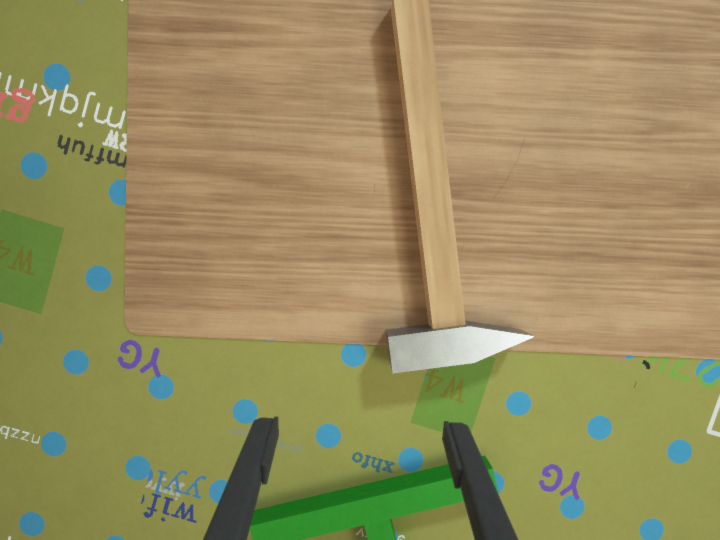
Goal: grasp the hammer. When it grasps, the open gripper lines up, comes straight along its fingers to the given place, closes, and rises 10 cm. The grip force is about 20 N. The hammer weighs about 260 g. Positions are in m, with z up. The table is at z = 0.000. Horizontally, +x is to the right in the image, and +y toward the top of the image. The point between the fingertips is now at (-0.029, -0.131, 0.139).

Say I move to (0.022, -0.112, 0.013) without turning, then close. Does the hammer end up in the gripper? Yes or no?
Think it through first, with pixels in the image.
Open fingertips: (400, 305) and (488, 307)
Their height above the table: 0.013 m
Way in: clear.
The fingers overlap it by 0.004 m from their tips.
Width at the pads: 0.019 m
Once gripped, the pads press on it about 10° from head-on.
Weight: about 260 g
Center of mass: (442, 320)
The pads can hold that.
Answer: Yes

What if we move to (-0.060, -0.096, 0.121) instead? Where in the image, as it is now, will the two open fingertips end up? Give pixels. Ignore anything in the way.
(195, 305) and (344, 309)

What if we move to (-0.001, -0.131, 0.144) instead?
(370, 431) and (538, 435)
